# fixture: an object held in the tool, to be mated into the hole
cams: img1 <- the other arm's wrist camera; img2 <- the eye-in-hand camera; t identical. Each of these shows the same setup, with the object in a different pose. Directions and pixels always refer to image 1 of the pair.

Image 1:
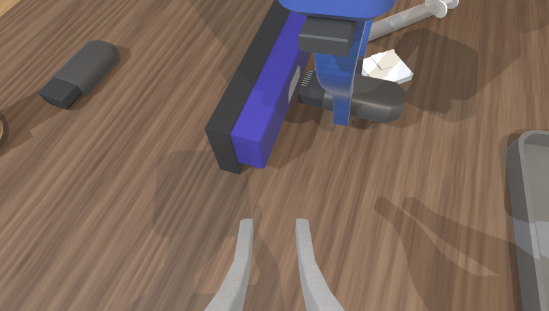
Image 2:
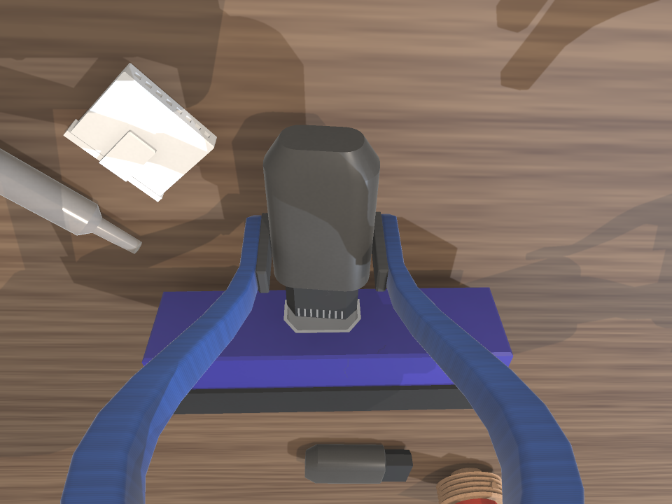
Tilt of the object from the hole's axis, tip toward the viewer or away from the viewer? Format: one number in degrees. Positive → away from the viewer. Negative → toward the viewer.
1
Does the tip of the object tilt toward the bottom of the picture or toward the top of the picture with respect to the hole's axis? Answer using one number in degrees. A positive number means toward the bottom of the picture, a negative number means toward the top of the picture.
0
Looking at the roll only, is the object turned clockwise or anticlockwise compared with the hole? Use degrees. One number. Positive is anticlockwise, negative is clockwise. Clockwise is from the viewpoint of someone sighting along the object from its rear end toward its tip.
-6
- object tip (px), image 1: (302, 84)
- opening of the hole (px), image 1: (294, 82)

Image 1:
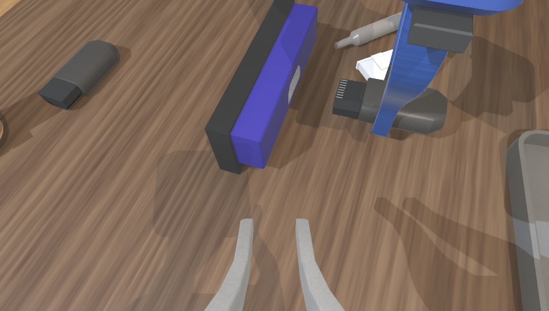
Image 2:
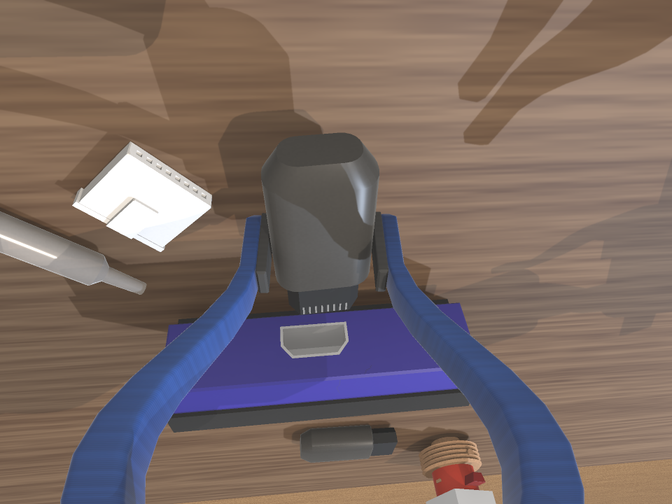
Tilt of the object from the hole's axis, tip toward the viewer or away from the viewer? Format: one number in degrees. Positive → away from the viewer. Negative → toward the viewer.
1
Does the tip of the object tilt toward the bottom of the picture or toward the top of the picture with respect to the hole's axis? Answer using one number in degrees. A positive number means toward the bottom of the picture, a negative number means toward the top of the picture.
2
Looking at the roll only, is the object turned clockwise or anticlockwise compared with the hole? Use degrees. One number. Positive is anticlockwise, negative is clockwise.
2
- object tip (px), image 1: (336, 94)
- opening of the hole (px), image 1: (294, 82)
